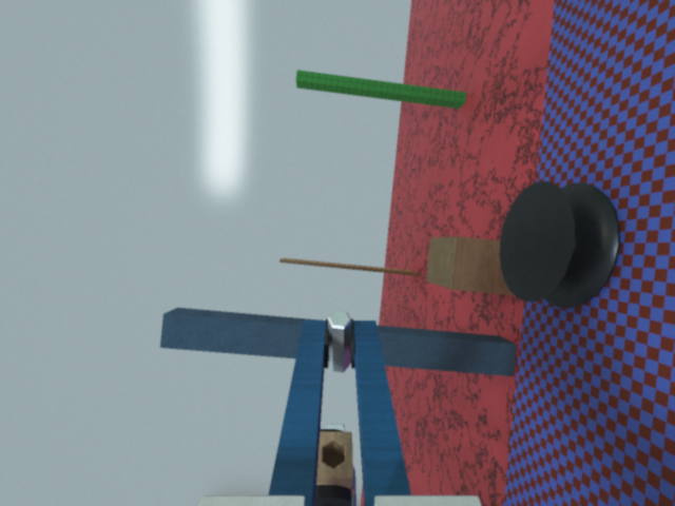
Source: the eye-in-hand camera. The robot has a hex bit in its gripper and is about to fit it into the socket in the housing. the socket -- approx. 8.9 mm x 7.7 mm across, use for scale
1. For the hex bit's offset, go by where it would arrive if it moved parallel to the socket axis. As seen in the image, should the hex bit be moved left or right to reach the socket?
Left
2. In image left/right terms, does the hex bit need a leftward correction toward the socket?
Yes
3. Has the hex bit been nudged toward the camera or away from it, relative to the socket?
Away from it
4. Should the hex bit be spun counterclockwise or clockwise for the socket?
Clockwise
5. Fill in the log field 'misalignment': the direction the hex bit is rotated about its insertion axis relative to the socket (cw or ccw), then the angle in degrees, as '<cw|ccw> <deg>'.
ccw 21
